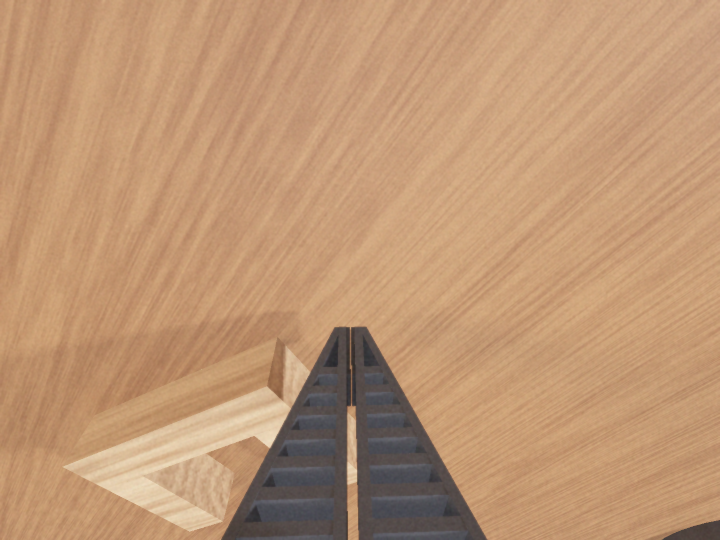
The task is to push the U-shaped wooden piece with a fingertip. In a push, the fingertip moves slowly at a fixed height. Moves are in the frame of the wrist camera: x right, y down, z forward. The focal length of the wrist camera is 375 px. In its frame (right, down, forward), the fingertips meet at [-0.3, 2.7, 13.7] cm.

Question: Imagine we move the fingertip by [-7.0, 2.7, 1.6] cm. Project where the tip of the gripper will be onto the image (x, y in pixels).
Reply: [181, 401]

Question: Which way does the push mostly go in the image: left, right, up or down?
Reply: left

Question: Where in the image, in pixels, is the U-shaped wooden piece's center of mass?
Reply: [216, 438]

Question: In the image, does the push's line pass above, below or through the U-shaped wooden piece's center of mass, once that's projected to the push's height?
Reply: Above it

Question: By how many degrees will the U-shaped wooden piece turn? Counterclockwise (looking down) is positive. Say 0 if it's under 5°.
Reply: 25

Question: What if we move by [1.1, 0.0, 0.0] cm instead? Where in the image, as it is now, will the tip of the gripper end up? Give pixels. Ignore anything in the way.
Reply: [381, 342]

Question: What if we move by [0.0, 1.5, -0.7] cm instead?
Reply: [350, 390]
